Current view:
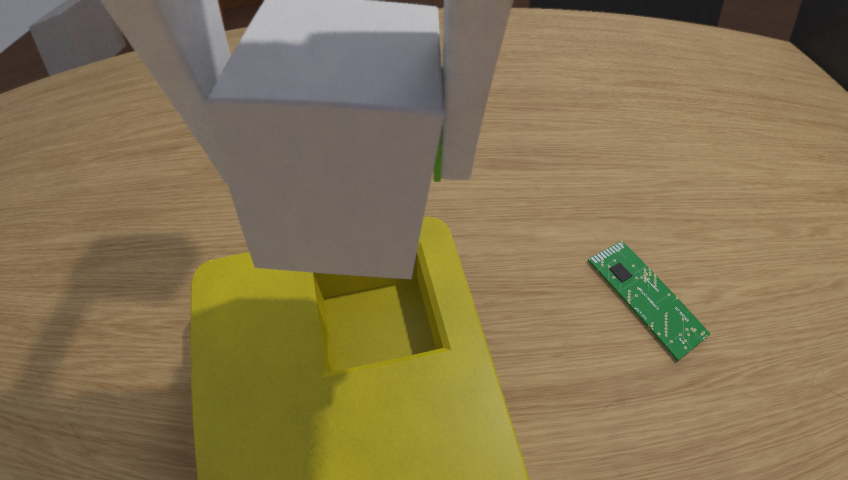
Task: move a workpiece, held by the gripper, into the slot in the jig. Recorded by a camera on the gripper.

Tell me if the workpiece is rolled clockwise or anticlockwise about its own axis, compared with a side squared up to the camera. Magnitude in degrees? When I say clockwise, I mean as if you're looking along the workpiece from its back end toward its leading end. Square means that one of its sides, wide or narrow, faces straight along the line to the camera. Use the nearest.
Clockwise, 8°
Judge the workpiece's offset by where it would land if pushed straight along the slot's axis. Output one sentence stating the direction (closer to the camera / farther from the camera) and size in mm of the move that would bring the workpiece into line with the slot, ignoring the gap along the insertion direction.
Move it 2.6 mm farther from the camera.
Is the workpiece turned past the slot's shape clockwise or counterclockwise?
clockwise
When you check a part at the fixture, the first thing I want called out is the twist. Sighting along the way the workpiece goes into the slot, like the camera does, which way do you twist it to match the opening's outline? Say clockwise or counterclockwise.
counterclockwise
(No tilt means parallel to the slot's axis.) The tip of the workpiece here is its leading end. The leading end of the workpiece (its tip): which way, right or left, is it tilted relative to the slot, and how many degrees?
Left, 7°
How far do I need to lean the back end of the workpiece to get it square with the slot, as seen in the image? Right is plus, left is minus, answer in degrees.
-7°
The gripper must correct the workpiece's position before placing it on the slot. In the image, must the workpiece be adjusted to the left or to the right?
To the right
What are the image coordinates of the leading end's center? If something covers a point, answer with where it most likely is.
[340, 212]
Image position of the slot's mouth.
[373, 305]
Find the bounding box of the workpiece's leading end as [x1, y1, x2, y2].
[257, 158, 411, 278]
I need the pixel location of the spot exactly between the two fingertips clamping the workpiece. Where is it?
[344, 166]
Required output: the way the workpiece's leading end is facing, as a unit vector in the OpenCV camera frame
[-0.12, 0.57, 0.81]
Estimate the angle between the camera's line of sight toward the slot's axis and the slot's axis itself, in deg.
26°
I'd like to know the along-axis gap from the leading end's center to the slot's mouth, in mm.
54.7 mm
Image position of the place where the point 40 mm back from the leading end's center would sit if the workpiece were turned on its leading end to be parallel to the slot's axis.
[305, 62]
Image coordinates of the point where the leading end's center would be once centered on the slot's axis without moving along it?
[350, 200]
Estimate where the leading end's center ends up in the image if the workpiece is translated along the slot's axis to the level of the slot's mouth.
[366, 315]
